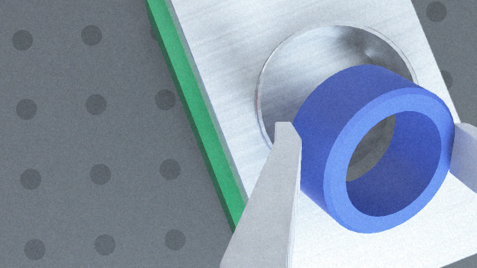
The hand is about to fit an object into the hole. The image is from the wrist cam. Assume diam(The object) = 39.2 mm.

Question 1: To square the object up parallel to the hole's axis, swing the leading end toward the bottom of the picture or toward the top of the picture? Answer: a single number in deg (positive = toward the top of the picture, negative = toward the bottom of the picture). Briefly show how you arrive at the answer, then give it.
Leading end at x=351, y=135
10 mm back along its center line: x=374, y=151
If it were straight, that would be at x=360, y=136
The difference has a component of 15.3 px toward the bottom of the picture
At about 4.02 px/mm, that's 15.3 / 4.02 = 3.8 mm
Its back end leans asin(3.8 / 10) = 22° that way, so its leading end points toward the top of the picture
Answer: -22
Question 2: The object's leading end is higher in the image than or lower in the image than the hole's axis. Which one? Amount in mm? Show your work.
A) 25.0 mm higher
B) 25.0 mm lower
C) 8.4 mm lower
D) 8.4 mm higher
Leading end at x=351, y=135, hole at x=338, y=103
Gap along the axis ≈ 13.0 mm
Pushed straight in, it lands at x=339, y=133
Its miss has a component of 30.3 px toward the bottom of the picture
Scale that way ≈ 3.59 px/mm
Offset = 30.3 / 3.59 = 8.4 mm
Answer: C
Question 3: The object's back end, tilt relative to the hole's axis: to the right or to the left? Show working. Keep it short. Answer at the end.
Leading end at x=351, y=135
10 mm back along its center line: x=374, y=151
If it were straight, that would be at x=360, y=136
The difference has a component of 15.8 px to the right
At about 4.01 px/mm, that's 15.8 / 4.01 = 3.9 mm
Its back end leans asin(3.9 / 10) = 23° that way, so its leading end points to the left
Answer: right
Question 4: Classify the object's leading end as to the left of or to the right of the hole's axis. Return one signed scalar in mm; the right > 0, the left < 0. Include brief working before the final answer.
Leading end at x=351, y=135, hole at x=338, y=103
Gap along the axis ≈ 13.0 mm
Pushed straight in, it lands at x=339, y=133
Its miss has a component of 0.8 px to the right
Scale that way ≈ 3.58 px/mm
Offset = 0.8 / 3.58 = 0.2 mm
Answer: +0.2
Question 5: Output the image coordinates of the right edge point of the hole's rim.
x=416, y=103
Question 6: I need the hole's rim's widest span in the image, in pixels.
157 px
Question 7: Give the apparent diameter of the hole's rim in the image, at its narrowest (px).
154 px
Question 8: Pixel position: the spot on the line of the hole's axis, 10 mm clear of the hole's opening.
x=347, y=102
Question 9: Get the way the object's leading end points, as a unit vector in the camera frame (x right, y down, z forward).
[-0.39, -0.34, 0.85]
